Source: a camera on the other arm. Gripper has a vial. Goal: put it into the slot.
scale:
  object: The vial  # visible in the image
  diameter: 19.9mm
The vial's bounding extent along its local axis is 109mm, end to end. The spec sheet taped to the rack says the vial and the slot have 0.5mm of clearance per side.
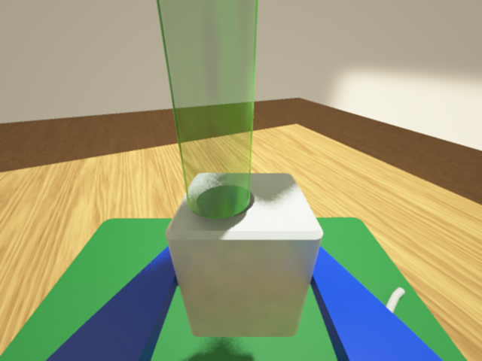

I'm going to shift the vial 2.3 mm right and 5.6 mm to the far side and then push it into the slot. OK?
Yes. It's already straight, so go ahead.
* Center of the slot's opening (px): (225, 199)
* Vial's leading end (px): (219, 200)
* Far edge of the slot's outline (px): (224, 185)
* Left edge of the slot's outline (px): (196, 201)
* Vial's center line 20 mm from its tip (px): (216, 141)
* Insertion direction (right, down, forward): [0.00, 0.88, 0.47]
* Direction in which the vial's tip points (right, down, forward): [-0.02, 0.87, 0.48]
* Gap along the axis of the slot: 3.2 mm
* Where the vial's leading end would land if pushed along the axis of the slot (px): (219, 208)
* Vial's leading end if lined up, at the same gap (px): (225, 191)
